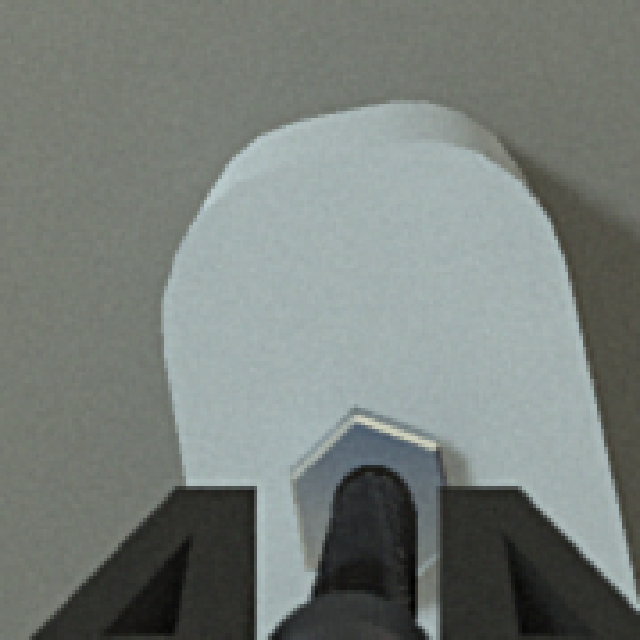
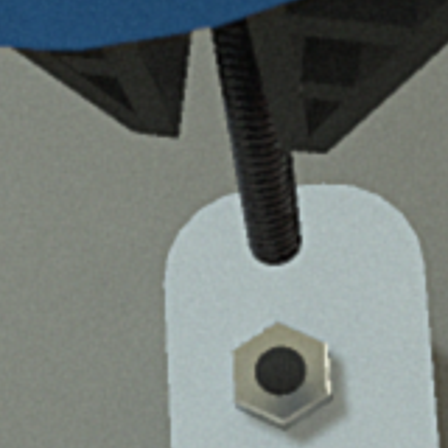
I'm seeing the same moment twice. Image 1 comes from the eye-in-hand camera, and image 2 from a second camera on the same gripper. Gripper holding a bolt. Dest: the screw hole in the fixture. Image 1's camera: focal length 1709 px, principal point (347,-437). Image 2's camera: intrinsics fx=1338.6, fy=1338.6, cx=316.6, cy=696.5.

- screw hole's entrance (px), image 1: (372,509)
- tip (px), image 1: (374,521)
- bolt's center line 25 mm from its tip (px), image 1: (360,627)
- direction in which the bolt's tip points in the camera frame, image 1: [0.04, 0.31, 0.95]
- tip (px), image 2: (275,244)
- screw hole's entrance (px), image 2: (280,370)
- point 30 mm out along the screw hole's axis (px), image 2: (260,248)
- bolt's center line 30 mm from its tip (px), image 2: (245,34)
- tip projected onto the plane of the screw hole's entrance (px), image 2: (287,327)
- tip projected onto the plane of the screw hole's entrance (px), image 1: (373,429)
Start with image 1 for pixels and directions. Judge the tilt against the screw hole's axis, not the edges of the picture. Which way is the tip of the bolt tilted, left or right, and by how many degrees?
Right, 2 degrees
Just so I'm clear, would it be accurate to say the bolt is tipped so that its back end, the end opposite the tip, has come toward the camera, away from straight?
Yes
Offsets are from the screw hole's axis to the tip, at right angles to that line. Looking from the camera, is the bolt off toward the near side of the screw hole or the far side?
Near side
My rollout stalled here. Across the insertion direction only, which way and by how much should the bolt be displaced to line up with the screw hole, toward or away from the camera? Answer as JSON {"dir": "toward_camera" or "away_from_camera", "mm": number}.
{"dir": "away_from_camera", "mm": 5.7}
